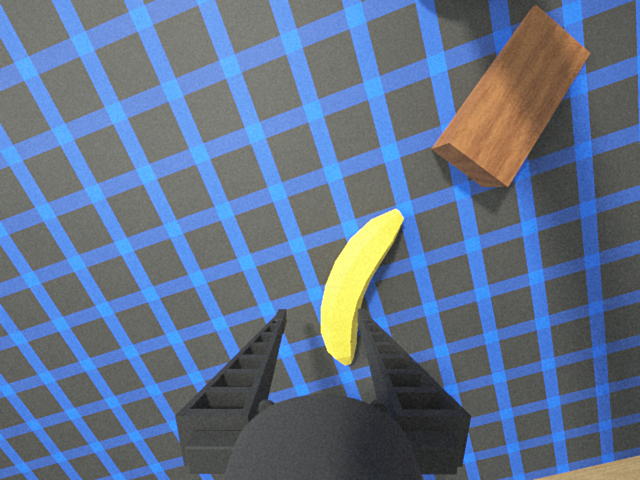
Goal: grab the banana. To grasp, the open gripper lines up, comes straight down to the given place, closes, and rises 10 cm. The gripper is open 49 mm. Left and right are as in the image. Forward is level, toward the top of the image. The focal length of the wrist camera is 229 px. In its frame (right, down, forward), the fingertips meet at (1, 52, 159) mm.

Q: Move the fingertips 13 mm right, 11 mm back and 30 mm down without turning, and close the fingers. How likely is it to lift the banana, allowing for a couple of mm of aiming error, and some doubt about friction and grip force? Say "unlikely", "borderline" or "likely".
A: likely

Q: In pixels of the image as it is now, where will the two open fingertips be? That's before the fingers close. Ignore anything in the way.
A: (308, 308) and (367, 308)

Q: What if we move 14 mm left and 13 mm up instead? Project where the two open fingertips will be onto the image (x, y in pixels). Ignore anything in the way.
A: (262, 326) and (338, 326)

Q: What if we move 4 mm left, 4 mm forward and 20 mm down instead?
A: (285, 297) and (348, 296)

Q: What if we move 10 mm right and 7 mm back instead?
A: (300, 324) and (370, 323)
